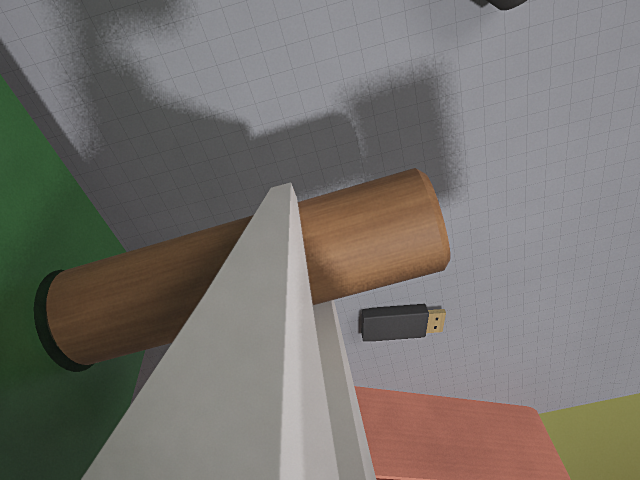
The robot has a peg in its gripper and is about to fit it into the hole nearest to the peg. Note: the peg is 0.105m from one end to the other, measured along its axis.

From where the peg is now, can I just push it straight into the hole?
Yes. It's lined up and straight, so push it straight in.
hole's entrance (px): [72, 319]
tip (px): [75, 317]
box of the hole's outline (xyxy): [33, 269, 104, 371]
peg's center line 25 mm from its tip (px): [155, 295]
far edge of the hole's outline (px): [102, 311]
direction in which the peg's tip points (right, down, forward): [-0.96, 0.27, 0.11]
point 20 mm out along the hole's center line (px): [136, 302]
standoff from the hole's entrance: 1 mm
